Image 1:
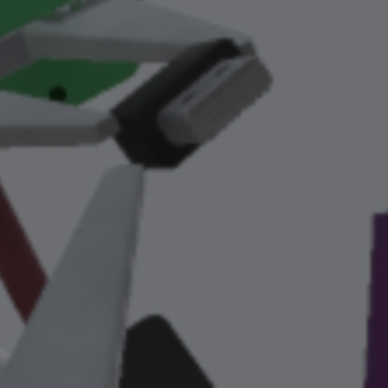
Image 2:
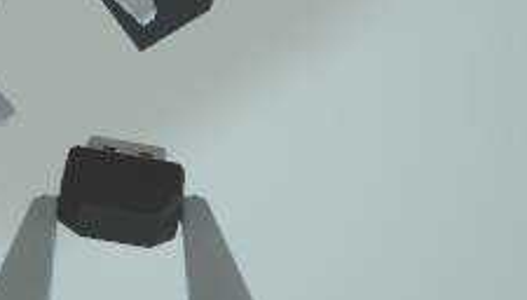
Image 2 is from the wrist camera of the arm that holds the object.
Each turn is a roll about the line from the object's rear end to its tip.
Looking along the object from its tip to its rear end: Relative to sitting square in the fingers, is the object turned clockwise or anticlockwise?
Anticlockwise

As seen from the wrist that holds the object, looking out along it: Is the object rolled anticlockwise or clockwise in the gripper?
Clockwise

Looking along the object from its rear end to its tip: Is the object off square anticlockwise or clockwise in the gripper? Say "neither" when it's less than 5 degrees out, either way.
Clockwise
